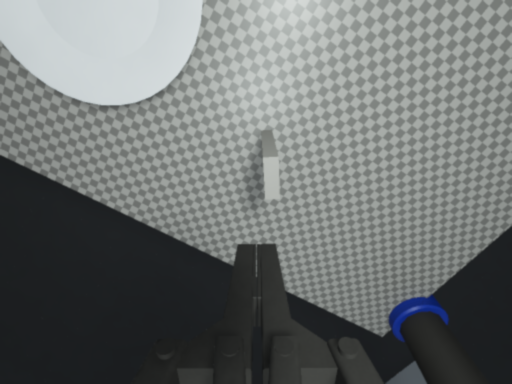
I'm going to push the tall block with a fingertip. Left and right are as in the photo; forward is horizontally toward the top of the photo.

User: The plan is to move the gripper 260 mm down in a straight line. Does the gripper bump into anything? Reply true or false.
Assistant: true
